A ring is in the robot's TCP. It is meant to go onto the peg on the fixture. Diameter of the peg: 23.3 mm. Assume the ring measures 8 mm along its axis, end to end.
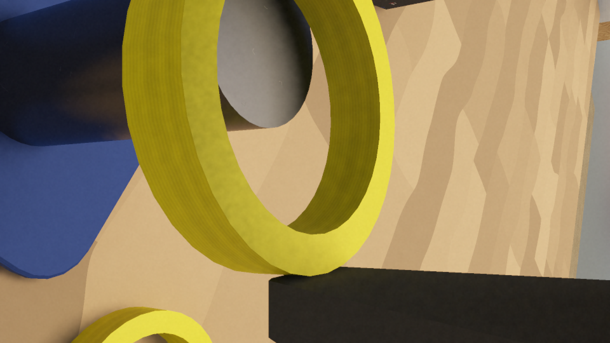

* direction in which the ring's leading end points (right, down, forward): [-0.83, 0.06, 0.56]
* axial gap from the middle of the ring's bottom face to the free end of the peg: 2.3 mm
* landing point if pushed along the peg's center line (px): (245, 100)
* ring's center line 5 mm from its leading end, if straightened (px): (292, 95)
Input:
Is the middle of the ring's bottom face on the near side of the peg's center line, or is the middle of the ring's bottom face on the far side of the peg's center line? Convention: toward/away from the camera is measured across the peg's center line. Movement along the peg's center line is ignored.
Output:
near side
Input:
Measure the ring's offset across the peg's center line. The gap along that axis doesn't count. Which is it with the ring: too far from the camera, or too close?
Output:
Too close to the camera, 6.1 mm.
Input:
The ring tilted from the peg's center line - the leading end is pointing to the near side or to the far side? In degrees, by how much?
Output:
0°
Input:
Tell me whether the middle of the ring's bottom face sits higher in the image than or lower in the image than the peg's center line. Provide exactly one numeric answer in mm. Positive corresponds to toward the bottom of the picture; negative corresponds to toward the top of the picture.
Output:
7.2
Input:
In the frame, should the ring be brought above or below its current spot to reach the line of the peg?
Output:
Above
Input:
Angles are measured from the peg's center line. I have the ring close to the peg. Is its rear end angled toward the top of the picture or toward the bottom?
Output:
Top
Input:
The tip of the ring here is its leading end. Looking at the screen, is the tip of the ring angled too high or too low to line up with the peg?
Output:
Too low
